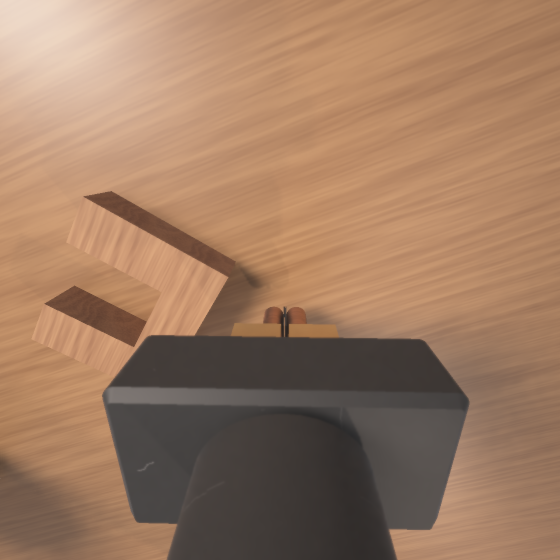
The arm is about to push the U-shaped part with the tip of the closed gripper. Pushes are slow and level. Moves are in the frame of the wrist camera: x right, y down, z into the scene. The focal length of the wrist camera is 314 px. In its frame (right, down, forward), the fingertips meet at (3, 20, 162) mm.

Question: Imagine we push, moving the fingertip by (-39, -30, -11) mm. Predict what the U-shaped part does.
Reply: It slides, and turns counterclockwise by about 20° (seen from above).
